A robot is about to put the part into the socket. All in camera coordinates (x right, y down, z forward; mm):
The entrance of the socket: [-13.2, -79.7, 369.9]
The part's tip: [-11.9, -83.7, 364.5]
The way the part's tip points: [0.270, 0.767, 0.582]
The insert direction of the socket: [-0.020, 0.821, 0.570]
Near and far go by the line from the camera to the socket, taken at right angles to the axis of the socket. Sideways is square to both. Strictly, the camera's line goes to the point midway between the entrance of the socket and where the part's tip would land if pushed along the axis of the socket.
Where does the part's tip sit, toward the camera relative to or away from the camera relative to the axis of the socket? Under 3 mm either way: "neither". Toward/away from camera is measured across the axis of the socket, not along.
neither

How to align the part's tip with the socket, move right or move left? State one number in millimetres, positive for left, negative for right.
+1

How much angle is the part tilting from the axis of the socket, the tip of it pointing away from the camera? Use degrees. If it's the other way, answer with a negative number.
+2

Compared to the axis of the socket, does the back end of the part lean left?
yes
